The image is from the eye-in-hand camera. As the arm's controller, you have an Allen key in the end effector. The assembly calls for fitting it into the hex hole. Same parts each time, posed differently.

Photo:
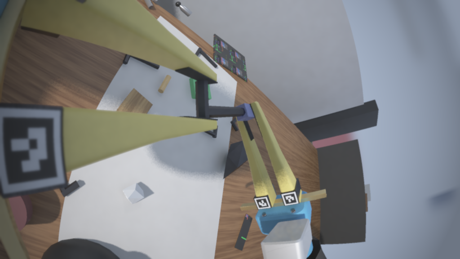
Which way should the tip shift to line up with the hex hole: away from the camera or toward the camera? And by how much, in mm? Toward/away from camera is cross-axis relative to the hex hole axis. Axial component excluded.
0.0 mm
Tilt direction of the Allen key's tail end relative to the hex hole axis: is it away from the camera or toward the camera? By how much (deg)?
toward, 1°
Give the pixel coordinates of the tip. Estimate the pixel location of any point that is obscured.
[240, 111]
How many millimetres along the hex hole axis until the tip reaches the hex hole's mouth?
1.5 mm

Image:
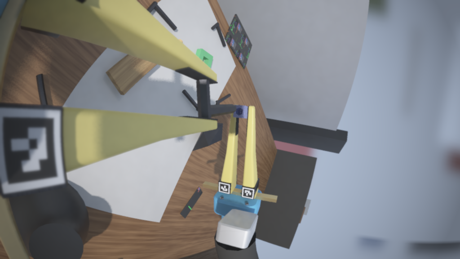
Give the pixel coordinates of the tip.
[232, 108]
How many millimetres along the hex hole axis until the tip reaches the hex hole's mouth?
Hard to tell from this far: about 7 to 27 mm. A closer look would settle it.
